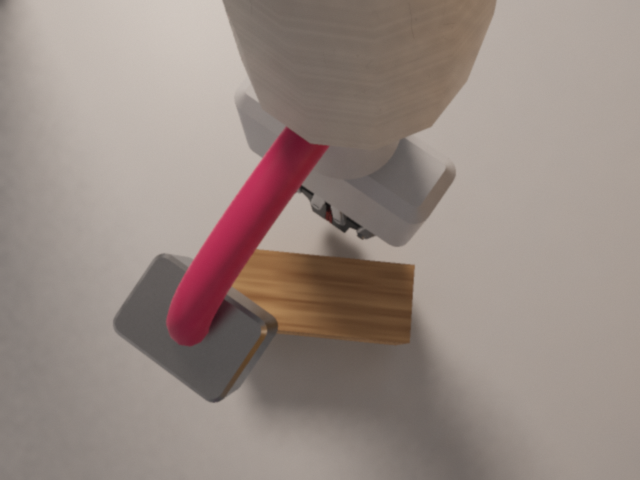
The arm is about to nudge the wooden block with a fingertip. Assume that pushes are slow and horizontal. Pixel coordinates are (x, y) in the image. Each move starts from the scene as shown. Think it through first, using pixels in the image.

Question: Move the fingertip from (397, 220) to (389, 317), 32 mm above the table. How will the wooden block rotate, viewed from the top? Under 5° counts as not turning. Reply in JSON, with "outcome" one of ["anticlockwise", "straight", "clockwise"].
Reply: Center of mass: (316, 298)
Looking along the push, its line passes 41 mm left of the center of mass.
Pushing on the left turns it clockwise.
Answer: {"outcome": "clockwise"}

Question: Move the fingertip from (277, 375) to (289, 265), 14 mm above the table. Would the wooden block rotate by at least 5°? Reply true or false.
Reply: Center of mass: (316, 298)
Looking along the push, its line passes 18 mm left of the center of mass.
Pushing on the left turns it clockwise.
Answer: true

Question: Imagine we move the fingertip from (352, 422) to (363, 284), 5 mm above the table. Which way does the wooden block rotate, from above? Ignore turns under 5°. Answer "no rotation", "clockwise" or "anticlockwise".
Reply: Center of mass: (316, 298)
Looking along the push, its line passes 27 mm right of the center of mass.
Pushing on the right turns it counterclockwise.
Answer: anticlockwise
